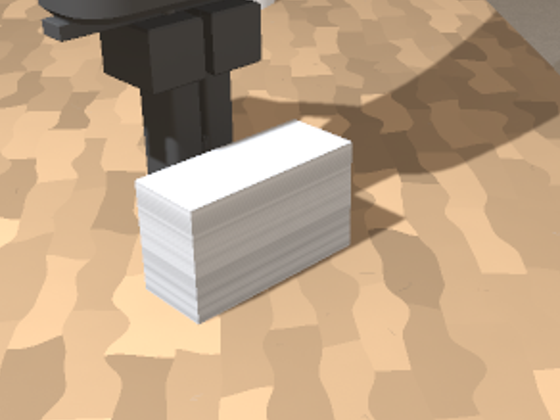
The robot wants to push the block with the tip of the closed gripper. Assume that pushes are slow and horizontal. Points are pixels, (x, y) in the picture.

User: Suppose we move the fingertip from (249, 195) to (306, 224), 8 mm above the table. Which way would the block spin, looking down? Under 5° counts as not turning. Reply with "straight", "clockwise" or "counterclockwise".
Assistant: clockwise

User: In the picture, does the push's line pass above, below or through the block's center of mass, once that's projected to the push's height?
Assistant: Above it

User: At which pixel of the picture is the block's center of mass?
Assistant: (249, 214)
